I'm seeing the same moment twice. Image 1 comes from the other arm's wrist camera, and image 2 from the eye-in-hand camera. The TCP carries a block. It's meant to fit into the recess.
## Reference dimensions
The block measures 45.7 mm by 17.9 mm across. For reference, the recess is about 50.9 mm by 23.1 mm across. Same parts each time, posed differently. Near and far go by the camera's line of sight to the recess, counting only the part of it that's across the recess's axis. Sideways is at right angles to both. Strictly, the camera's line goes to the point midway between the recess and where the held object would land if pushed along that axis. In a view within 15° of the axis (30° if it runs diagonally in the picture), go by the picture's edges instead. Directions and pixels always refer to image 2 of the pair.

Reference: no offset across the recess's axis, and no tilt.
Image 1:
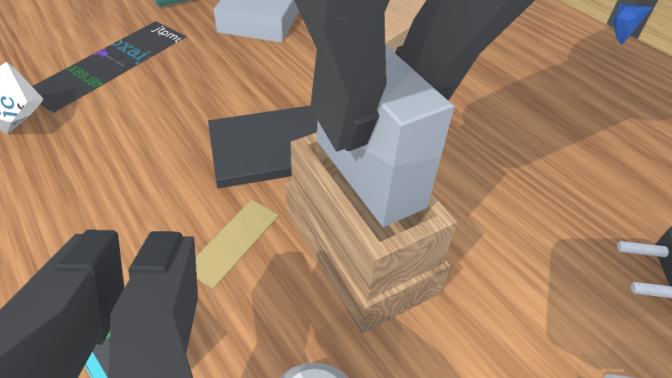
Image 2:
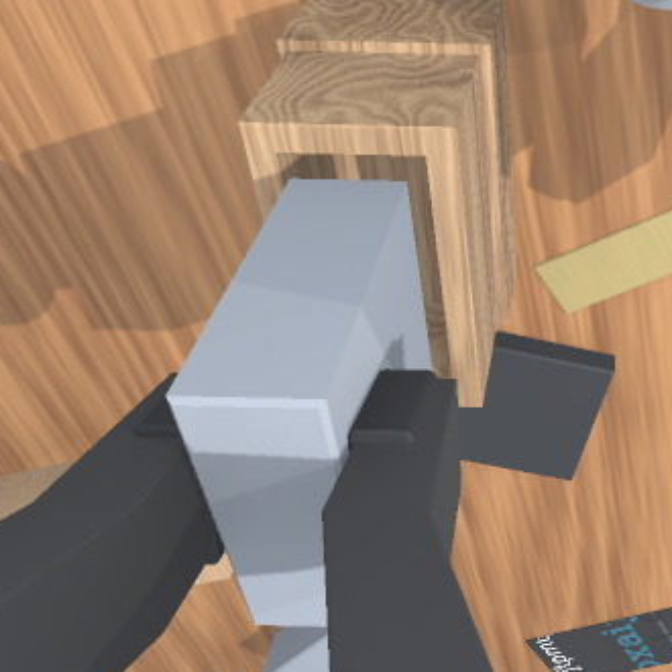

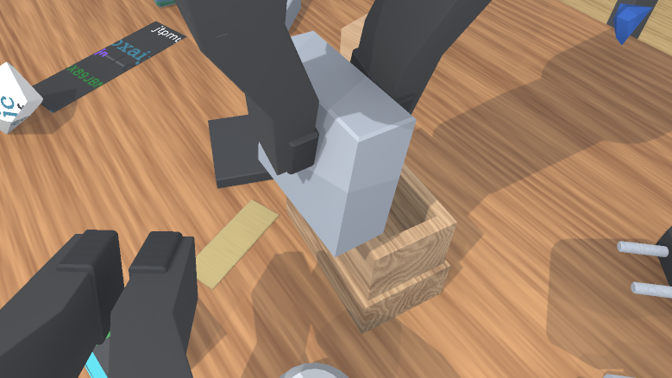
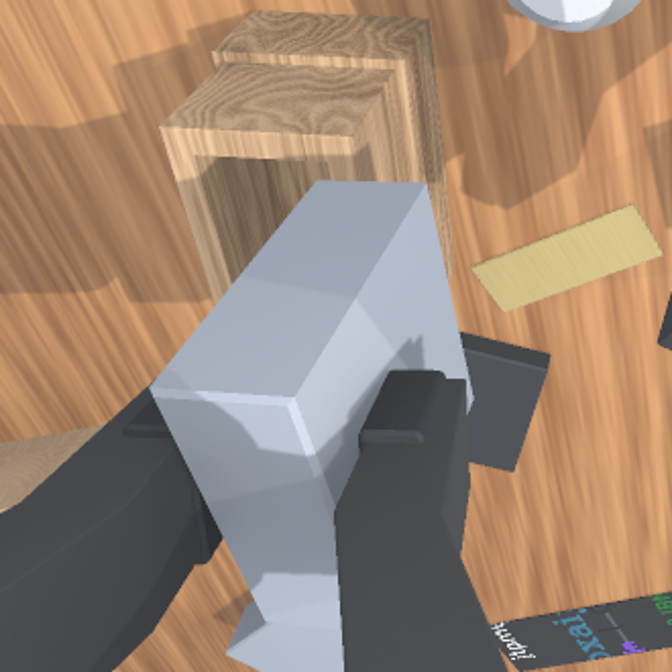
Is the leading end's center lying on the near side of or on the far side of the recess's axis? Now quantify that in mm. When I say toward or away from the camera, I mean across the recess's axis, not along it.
18.9 mm to the near side

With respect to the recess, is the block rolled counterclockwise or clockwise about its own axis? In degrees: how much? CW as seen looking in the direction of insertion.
5° counterclockwise

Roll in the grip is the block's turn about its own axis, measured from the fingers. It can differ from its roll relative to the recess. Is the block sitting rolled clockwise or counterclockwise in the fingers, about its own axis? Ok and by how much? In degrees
5° counterclockwise
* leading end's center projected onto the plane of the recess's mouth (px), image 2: (420, 250)

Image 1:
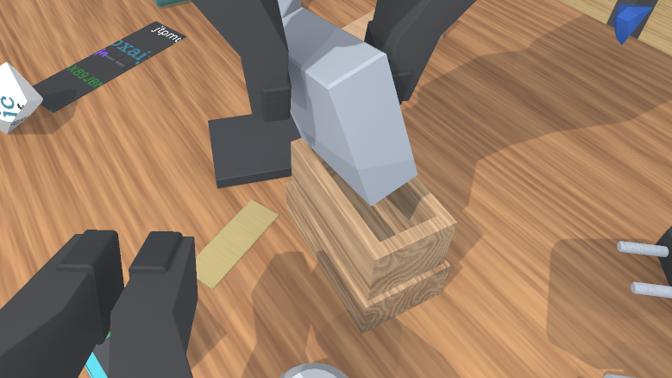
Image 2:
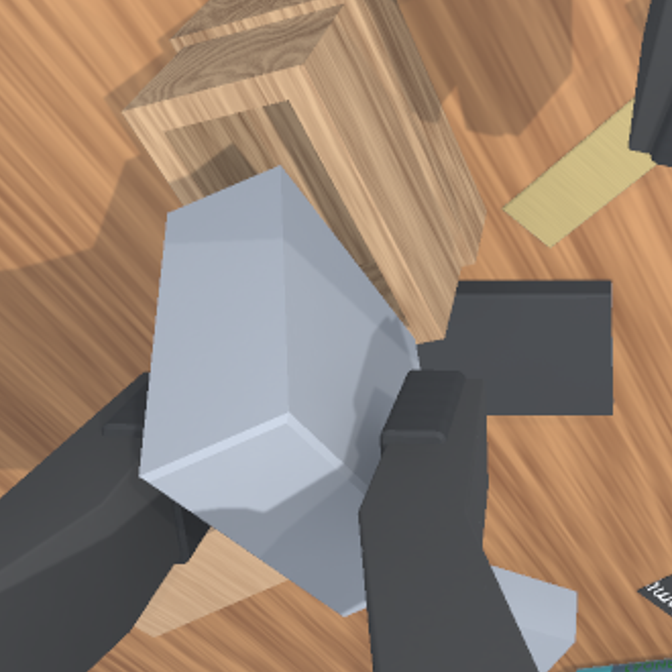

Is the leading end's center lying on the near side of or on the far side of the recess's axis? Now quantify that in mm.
5.5 mm to the near side

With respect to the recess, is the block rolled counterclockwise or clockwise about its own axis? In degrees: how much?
2° counterclockwise

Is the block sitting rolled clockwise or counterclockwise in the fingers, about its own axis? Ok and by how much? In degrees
18° counterclockwise
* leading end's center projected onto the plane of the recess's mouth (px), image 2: (330, 225)

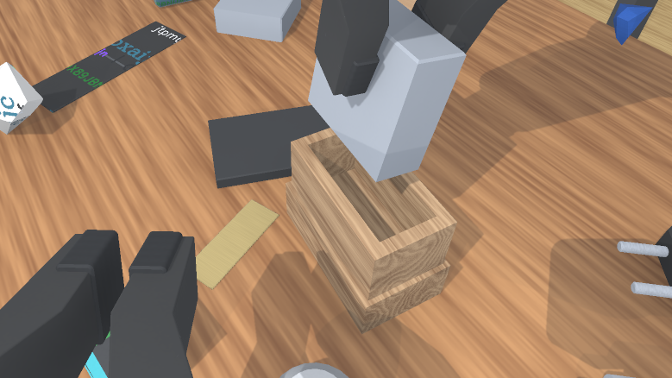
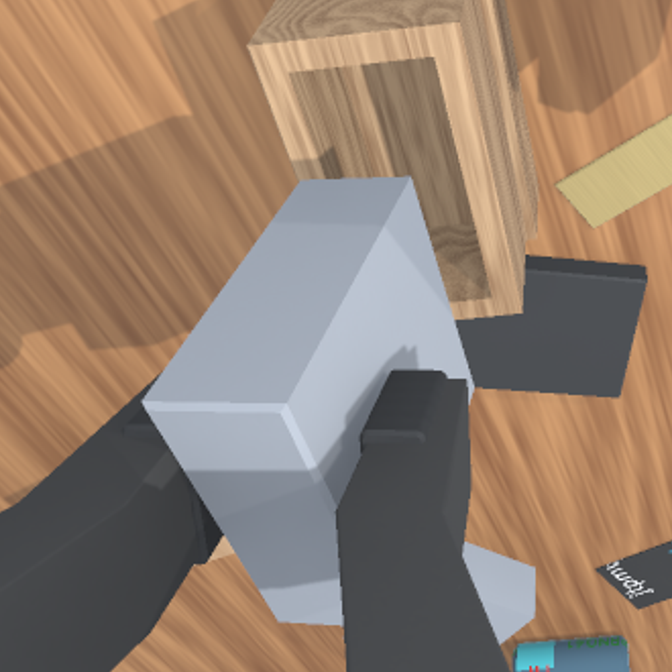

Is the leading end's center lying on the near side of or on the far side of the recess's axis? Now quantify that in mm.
8.9 mm to the far side

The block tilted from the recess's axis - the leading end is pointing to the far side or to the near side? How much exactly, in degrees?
3° to the near side

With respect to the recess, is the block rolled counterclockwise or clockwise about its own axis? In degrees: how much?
1° counterclockwise

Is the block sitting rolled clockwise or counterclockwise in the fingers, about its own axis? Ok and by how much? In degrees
8° counterclockwise
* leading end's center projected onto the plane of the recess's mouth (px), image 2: (407, 238)

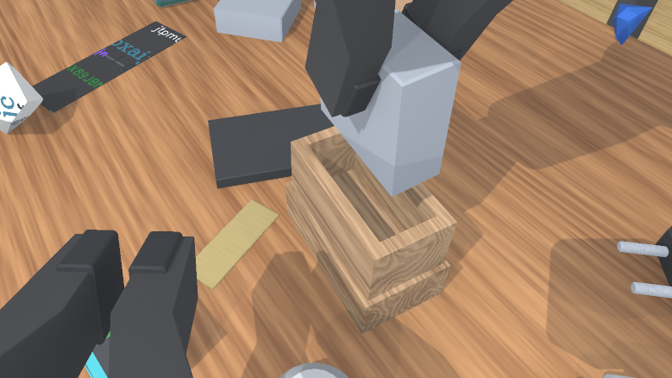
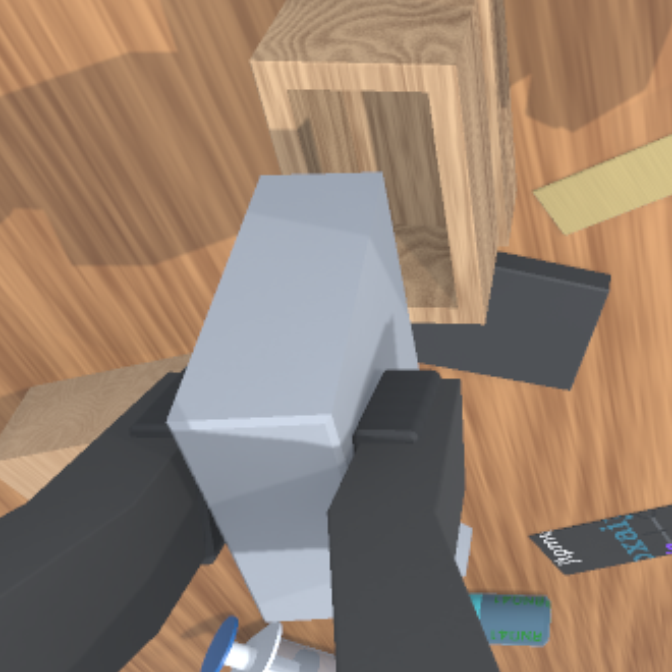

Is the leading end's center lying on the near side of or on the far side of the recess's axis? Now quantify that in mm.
0.8 mm to the far side

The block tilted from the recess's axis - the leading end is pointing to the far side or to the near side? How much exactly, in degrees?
3° to the far side

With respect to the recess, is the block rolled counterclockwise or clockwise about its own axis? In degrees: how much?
0°

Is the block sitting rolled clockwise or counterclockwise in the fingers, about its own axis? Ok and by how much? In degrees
0°
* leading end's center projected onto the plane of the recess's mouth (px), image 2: (372, 210)

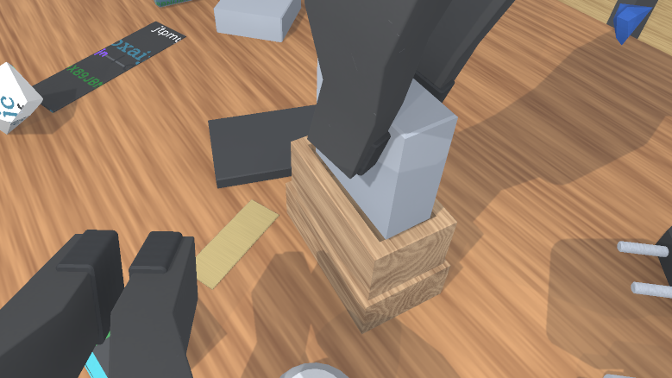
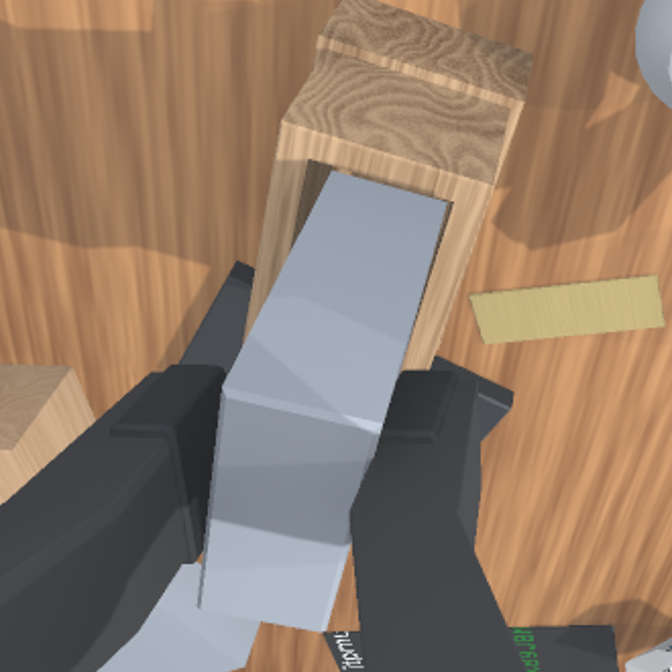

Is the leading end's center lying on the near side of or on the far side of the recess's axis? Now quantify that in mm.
4.1 mm to the near side

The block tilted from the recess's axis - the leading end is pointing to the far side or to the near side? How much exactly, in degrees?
0°

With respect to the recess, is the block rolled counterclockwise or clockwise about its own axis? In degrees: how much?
2° counterclockwise

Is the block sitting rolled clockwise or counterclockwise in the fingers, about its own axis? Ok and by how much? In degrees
18° clockwise
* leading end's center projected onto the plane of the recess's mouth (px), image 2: (369, 284)
